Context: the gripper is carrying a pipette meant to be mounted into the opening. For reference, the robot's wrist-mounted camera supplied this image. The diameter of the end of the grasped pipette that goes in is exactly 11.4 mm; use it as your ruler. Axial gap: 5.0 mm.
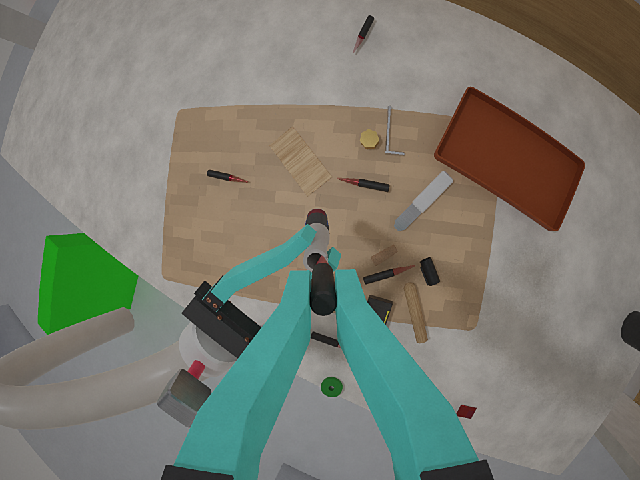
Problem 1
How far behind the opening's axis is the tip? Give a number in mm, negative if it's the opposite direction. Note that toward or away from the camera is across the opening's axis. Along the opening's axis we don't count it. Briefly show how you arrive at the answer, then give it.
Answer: Tip at (322, 257), opening at (315, 261)
Gap along the axis ≈ 5.0 mm
Pushed straight in, it lands at (322, 255)
Its miss has a component of 6.2 px toward the viewer
Scale that way ≈ 1.36 px/mm
Offset = 6.2 / 1.36 = 4.6 mm
=> -4.6

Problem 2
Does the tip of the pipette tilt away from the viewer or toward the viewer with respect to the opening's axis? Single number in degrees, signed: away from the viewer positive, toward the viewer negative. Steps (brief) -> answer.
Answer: If it were straight, the pipette would be seen about 18° from end-on
It's seen about 15° from end-on
Its back end leans 18 - 15 = 3° toward the viewer, so its tip points away from the viewer
=> 3
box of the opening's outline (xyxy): [306, 252, 324, 269]
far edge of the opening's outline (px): (315, 269)
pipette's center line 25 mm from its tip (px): (322, 267)
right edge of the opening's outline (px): (324, 261)
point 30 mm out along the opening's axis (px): (315, 276)
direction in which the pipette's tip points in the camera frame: [0.00, -0.21, 0.98]
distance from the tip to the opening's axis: 6.5 mm
